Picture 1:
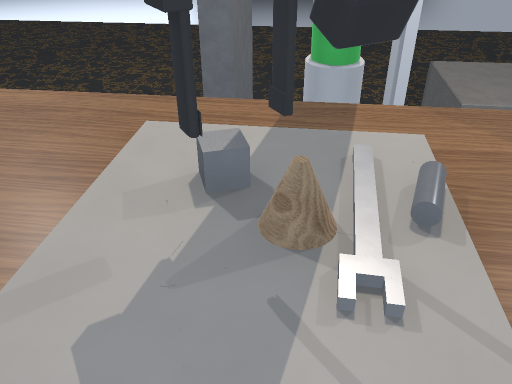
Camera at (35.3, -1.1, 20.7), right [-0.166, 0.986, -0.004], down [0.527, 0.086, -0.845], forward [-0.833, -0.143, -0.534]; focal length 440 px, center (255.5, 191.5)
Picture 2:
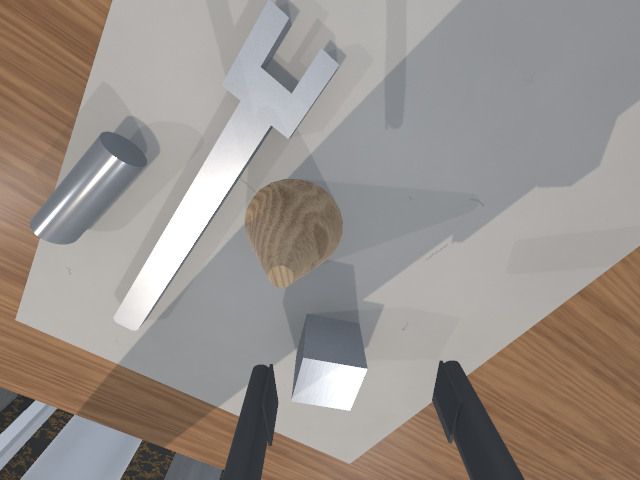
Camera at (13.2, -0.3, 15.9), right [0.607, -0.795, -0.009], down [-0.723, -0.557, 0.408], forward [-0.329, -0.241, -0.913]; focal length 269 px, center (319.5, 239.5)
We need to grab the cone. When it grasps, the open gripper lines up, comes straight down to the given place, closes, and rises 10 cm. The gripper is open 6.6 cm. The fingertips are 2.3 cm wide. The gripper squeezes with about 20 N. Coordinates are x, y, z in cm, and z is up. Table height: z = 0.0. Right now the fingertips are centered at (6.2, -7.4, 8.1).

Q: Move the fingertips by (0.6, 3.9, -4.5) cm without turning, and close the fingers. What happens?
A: It's held firmly, and lifts cleanly.
